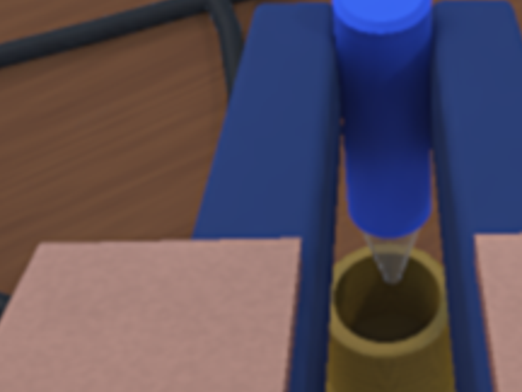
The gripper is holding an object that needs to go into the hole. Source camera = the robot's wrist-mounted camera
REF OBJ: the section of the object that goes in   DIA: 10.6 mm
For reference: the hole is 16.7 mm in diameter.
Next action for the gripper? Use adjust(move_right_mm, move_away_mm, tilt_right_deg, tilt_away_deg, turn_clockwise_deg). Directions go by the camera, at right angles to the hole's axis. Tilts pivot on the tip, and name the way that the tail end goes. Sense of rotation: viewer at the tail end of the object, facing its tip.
adjust(-1.0, -1.8, 0, 0, 0)
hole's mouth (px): (387, 296)
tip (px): (392, 278)
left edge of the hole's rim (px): (333, 299)
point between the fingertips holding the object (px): (385, 73)
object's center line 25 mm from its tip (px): (388, 173)
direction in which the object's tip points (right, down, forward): [0.02, 0.73, 0.68]
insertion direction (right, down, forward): [0.02, 0.73, 0.68]
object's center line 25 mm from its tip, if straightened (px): (387, 173)
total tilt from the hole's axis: 0.3°
